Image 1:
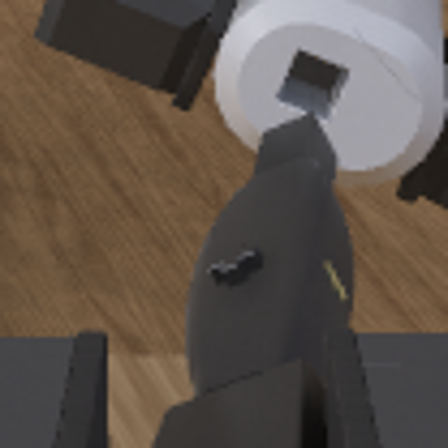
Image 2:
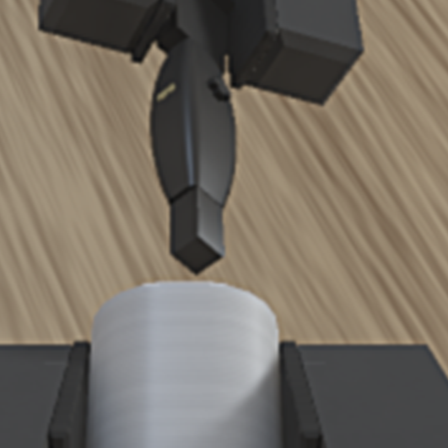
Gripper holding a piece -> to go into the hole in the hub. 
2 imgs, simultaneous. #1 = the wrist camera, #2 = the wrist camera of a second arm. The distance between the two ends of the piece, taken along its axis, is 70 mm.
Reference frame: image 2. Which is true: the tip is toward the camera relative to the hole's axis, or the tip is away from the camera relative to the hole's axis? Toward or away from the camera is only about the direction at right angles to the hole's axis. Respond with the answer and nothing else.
Away
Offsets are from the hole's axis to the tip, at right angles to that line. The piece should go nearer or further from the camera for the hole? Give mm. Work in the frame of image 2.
Nearer, 2.0 mm.
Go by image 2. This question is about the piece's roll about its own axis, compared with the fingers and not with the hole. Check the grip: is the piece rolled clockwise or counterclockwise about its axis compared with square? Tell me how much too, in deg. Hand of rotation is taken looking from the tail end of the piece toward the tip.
Counterclockwise, 25.9 degrees
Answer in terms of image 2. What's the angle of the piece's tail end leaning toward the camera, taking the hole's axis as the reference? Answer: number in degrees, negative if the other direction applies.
-7.5
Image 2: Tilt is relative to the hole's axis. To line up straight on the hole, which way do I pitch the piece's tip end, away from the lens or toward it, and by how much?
Away from the lens, 7.5°
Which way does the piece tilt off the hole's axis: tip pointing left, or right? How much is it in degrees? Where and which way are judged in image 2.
Right, 0.9 degrees
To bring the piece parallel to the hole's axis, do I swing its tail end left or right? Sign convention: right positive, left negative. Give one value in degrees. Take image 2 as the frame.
0.9
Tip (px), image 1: (300, 143)
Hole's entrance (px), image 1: (313, 85)
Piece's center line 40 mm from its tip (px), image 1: (249, 406)
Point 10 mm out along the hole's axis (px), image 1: (308, 120)
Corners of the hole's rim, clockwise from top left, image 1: (297, 49), (350, 71), (328, 121), (275, 100)
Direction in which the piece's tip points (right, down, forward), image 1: [0.14, -0.40, 0.91]
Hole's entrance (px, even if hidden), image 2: (199, 313)
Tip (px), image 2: (197, 256)
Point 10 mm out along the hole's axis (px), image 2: (199, 242)
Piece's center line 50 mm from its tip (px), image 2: (189, 21)
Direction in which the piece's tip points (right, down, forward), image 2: [0.01, 0.59, -0.81]
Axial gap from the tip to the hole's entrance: 9.9 mm
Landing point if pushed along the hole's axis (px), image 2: (198, 326)
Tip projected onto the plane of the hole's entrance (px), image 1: (305, 108)
